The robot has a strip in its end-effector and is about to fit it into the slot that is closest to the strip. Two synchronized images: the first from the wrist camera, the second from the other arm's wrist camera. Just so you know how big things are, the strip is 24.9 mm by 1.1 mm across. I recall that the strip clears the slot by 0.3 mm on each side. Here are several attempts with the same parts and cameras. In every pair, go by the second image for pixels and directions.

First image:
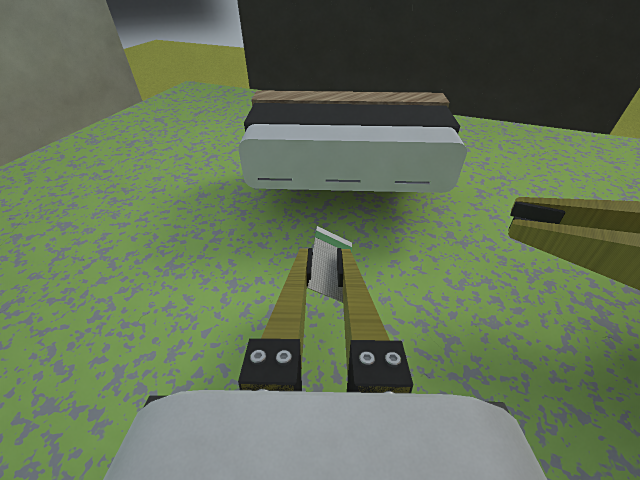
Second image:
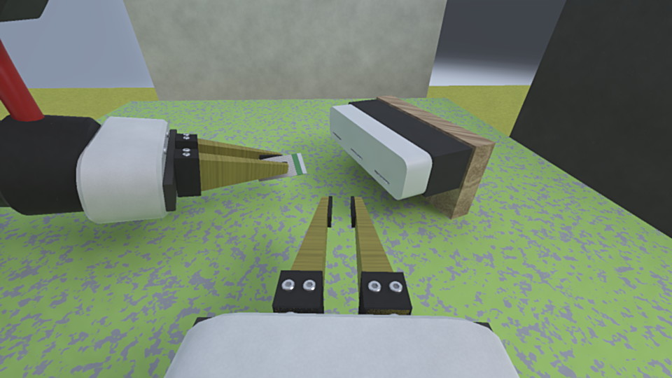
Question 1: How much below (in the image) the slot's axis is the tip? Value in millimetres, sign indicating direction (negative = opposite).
-1
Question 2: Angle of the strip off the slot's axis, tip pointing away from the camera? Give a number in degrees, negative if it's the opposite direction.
-2.3
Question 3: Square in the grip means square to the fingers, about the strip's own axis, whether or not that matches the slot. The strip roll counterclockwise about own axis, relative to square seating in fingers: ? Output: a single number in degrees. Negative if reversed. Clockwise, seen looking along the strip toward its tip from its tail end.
-28.9
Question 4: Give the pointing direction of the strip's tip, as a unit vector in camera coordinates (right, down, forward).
[0.93, -0.19, 0.31]
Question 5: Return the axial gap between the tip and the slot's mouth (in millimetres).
57 mm

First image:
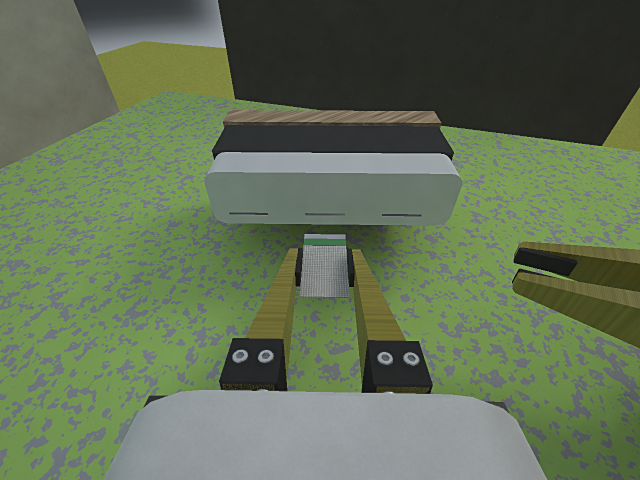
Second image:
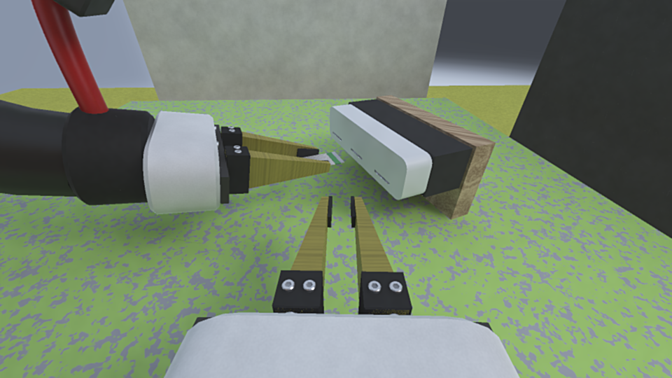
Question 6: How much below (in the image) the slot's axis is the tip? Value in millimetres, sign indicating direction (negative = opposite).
0
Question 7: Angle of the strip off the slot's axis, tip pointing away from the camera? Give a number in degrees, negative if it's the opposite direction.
0.0
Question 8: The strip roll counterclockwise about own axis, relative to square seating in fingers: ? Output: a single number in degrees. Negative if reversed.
0.0
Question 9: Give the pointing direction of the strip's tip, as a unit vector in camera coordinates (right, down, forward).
[0.92, -0.21, 0.34]
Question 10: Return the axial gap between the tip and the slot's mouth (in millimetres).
20 mm

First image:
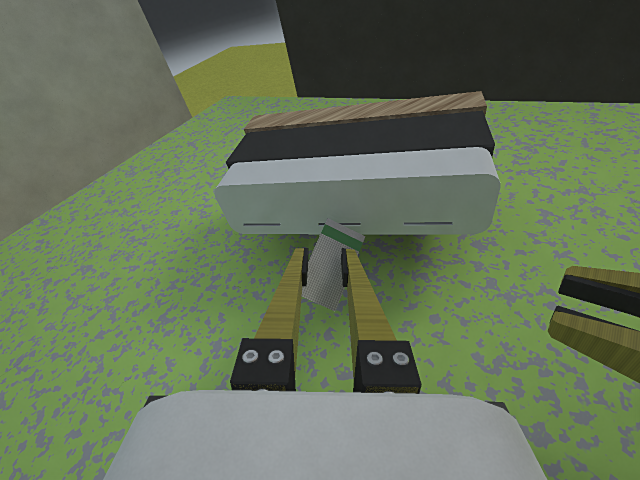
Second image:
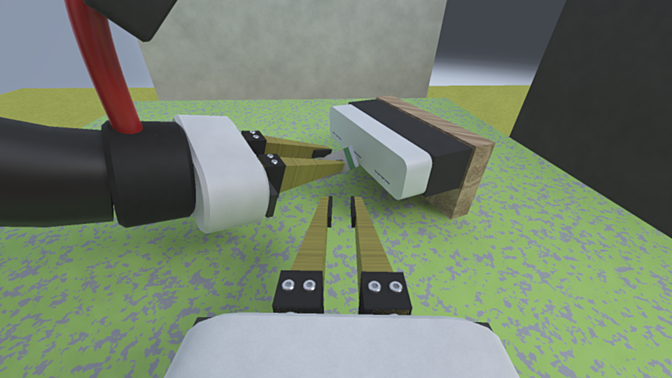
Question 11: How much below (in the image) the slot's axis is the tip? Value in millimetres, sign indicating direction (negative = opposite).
2
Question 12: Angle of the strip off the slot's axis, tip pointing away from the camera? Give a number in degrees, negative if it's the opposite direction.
-27.8
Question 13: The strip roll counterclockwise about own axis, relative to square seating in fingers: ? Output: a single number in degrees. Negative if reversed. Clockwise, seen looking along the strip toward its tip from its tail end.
-14.8
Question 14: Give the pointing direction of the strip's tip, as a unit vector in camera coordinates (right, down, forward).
[0.93, -0.35, -0.15]
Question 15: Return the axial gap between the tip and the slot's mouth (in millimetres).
4 mm

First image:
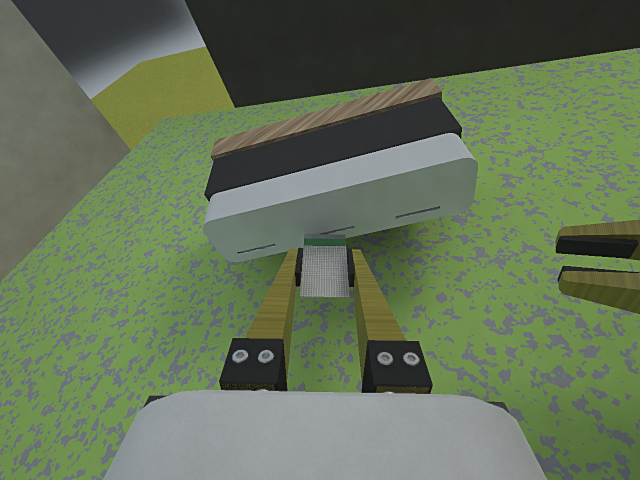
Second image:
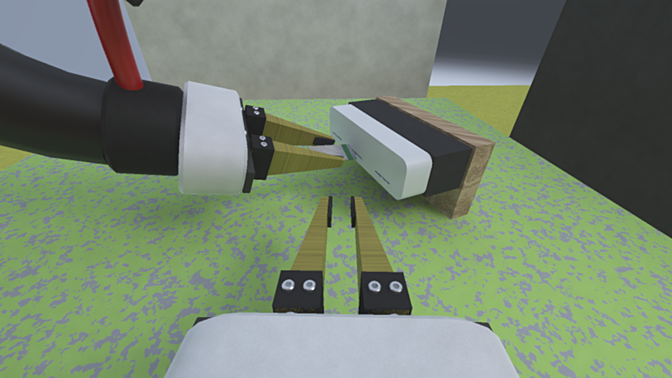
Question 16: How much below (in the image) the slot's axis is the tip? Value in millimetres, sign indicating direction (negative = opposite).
-3
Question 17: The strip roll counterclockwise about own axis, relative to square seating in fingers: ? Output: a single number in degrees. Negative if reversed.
0.0
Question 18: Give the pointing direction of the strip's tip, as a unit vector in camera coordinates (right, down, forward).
[0.93, -0.10, 0.35]
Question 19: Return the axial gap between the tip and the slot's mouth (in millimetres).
1 mm

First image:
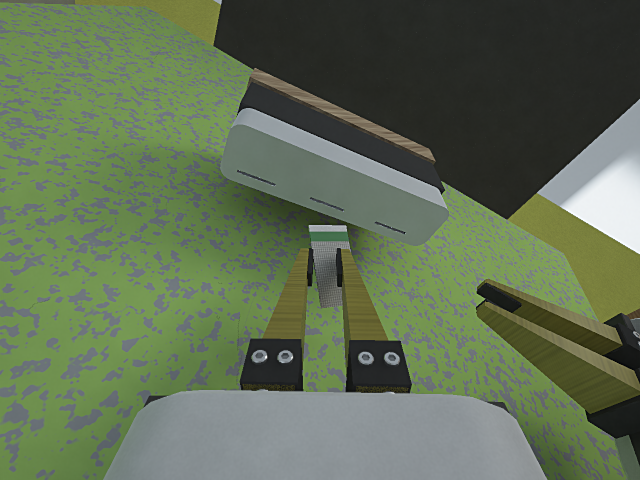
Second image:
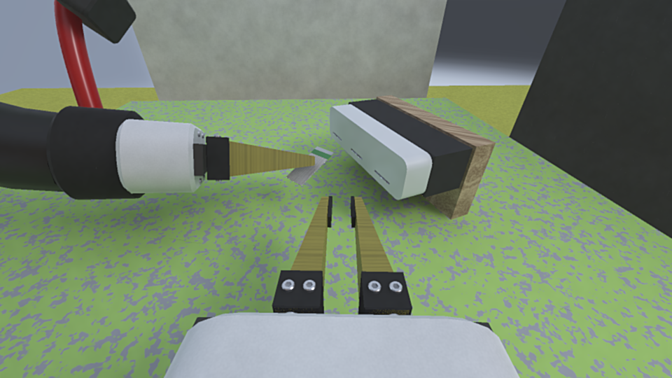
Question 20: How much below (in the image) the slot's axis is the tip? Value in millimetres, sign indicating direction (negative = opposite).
-10
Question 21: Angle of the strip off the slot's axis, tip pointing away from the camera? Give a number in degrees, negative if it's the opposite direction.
8.1
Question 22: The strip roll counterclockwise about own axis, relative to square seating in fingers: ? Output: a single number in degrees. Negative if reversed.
-26.4
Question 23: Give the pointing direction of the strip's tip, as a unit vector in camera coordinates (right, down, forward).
[0.64, -0.70, 0.33]
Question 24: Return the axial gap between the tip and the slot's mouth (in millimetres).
34 mm

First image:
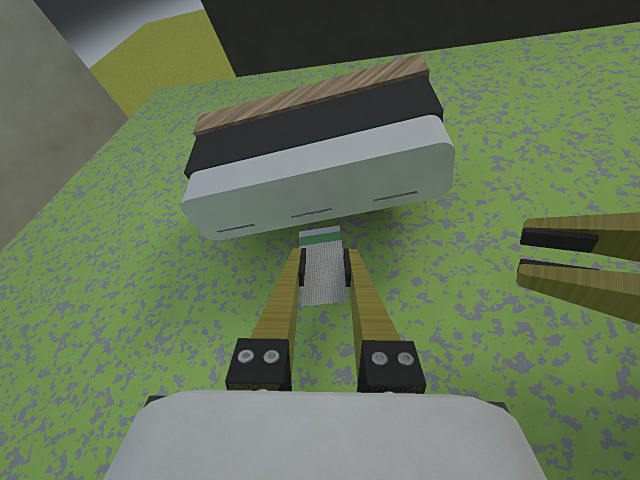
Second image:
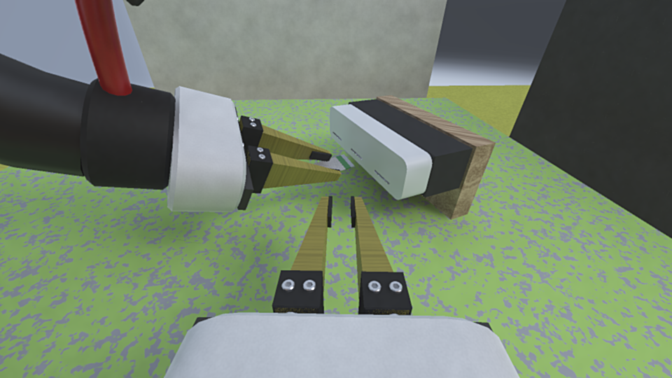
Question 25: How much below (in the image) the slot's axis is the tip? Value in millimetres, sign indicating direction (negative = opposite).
5
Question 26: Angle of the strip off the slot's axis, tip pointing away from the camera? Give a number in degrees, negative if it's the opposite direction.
-3.5
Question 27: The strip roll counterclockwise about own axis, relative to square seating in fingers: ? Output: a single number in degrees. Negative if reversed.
10.8
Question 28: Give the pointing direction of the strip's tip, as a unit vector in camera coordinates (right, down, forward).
[0.91, -0.31, 0.27]
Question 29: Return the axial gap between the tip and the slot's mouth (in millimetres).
10 mm
